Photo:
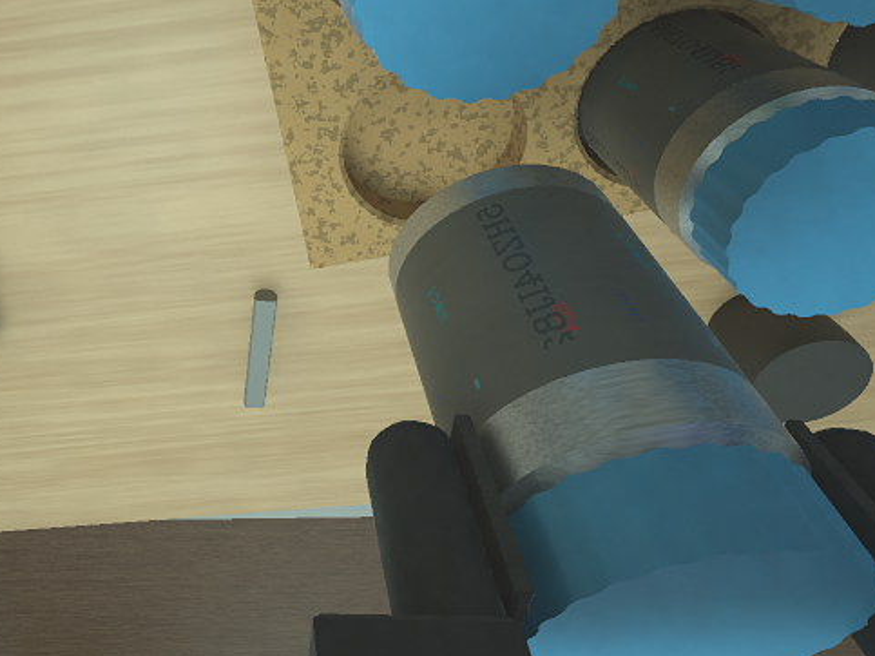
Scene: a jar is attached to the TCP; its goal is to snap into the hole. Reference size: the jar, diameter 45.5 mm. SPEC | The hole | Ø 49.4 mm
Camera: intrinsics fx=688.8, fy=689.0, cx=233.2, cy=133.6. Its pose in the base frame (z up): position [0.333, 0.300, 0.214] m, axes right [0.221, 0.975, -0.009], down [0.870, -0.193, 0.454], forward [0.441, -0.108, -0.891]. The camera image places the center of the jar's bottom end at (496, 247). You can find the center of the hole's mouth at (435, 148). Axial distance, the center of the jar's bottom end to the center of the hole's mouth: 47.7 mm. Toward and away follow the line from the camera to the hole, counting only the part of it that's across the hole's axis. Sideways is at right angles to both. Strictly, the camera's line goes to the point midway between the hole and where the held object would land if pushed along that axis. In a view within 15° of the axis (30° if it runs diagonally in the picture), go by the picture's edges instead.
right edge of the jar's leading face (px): (596, 204)
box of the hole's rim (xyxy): [343, 62, 529, 224]
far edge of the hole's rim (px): (471, 214)
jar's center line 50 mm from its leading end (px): (619, 486)
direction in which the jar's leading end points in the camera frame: [-0.04, -0.56, 0.83]
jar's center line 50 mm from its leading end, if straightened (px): (613, 460)
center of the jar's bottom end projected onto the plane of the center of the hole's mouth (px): (437, 139)
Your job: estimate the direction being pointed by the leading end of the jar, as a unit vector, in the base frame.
[-0.13, -0.02, -0.99]
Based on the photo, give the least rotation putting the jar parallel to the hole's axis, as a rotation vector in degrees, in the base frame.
[1, -8, 0]
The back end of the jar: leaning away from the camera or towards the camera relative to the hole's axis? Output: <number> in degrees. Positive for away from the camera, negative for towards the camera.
8
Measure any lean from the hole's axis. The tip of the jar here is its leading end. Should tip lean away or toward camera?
away
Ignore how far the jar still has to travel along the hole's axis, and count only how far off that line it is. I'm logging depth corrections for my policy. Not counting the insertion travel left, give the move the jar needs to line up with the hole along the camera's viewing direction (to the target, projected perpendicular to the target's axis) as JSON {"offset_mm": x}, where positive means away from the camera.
{"offset_mm": 2.2}
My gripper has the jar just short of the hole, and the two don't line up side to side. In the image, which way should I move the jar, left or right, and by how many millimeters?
Left, 1.4 mm
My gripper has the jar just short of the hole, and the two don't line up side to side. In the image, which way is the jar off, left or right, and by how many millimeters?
Right, 1.4 mm
